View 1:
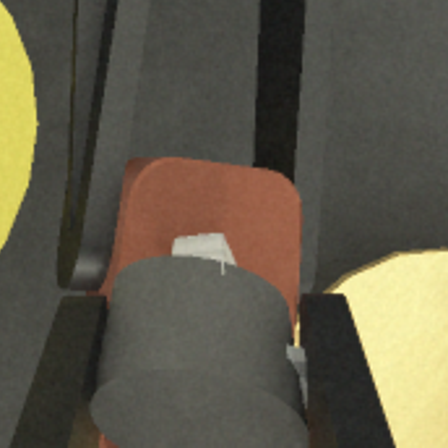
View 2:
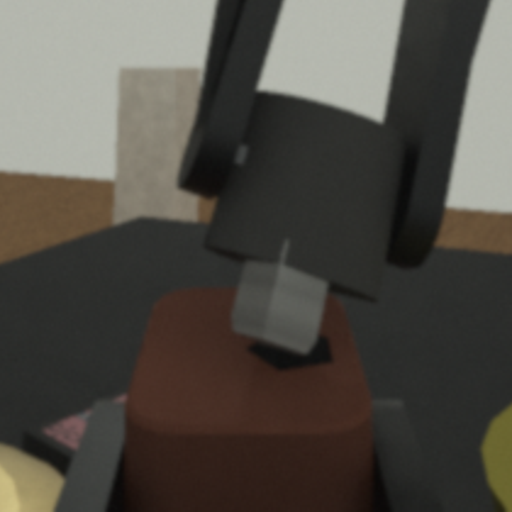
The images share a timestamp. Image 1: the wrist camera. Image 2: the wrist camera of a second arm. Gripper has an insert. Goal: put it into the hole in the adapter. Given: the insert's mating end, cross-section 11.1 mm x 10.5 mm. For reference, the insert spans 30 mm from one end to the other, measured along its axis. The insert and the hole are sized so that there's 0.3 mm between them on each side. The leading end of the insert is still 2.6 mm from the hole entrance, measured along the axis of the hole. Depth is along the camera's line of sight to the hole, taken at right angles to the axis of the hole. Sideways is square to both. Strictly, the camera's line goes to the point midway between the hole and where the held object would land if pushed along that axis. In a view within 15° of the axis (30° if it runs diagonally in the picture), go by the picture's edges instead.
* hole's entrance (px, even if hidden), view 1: [174, 294]
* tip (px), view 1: [202, 263]
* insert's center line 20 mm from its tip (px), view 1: [200, 358]
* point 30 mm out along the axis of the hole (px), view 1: [262, 333]
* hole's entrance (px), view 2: [292, 349]
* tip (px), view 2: [272, 344]
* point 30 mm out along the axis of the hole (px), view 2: [291, 114]
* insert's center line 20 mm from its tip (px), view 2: [310, 185]
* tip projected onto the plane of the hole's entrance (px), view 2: [272, 365]
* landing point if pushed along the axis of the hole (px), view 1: [195, 261]
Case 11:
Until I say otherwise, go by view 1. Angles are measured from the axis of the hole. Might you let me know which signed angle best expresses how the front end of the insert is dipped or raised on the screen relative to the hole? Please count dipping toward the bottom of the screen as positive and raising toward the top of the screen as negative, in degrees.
-29°
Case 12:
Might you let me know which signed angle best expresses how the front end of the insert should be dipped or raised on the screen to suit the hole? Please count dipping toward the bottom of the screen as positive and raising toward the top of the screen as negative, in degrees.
+29°
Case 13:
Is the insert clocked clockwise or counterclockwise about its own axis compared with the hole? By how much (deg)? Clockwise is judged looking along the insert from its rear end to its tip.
0°
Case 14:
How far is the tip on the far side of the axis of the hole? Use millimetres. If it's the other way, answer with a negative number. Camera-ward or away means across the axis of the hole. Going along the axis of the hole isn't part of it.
1.7
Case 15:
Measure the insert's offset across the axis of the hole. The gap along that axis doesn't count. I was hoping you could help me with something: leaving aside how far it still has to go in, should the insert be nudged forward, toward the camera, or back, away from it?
forward
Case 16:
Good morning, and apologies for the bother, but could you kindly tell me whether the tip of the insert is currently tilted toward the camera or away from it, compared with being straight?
Away
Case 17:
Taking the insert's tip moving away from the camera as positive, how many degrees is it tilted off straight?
11°
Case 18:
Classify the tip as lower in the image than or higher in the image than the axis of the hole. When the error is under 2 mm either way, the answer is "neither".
higher
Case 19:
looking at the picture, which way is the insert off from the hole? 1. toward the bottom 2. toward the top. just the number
2
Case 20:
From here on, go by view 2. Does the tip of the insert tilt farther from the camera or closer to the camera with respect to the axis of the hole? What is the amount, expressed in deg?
28° closer
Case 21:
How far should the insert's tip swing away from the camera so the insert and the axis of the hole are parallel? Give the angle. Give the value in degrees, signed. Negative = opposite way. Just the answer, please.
28
